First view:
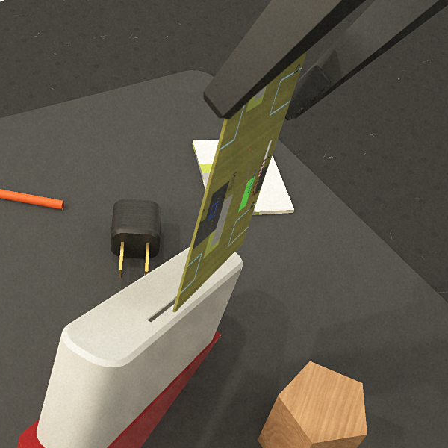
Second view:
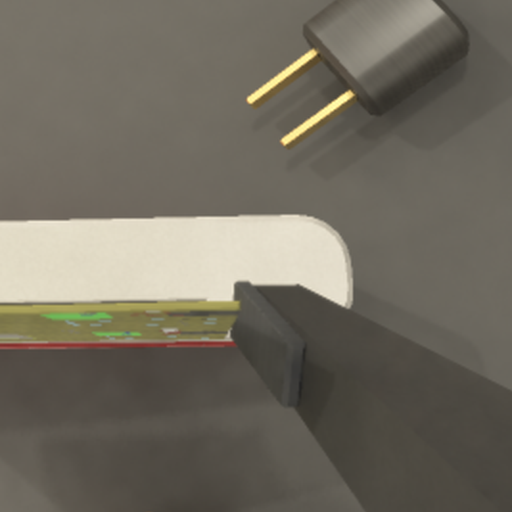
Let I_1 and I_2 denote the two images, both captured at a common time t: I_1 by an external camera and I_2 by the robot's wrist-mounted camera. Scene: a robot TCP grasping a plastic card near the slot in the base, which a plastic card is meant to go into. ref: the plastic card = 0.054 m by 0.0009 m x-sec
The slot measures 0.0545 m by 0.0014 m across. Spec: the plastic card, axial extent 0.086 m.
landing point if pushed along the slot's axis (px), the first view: (200, 301)
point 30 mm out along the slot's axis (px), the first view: (210, 223)

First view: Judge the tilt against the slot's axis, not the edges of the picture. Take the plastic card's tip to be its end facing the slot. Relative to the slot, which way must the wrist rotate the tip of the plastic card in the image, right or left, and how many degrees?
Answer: Left, 3 degrees

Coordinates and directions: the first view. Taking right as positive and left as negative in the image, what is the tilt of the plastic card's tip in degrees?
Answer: 3°
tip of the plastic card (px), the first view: (210, 275)
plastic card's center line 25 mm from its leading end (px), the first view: (228, 217)

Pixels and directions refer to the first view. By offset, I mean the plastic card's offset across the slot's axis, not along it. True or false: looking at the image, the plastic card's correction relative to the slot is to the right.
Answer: False

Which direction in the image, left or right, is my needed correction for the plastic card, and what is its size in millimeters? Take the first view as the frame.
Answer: Left, 6.6 mm
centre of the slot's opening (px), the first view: (184, 293)
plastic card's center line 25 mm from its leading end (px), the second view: (50, 333)
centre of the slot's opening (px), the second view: (65, 305)
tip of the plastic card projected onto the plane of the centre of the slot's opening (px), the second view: (67, 340)
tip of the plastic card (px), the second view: (70, 338)

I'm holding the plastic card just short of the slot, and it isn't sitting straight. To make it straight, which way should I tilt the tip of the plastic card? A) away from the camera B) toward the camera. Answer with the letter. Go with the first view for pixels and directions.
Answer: B

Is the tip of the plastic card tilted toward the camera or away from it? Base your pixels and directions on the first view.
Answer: away
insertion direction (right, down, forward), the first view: [-0.30, 0.82, 0.48]
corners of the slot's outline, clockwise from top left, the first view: (148, 318), (211, 270), (214, 272), (152, 320)

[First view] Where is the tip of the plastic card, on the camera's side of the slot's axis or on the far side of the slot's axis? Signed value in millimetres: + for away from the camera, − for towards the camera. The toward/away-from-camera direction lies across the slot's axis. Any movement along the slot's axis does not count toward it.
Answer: -1.7

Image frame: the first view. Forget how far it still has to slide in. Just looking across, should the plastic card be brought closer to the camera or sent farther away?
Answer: farther away
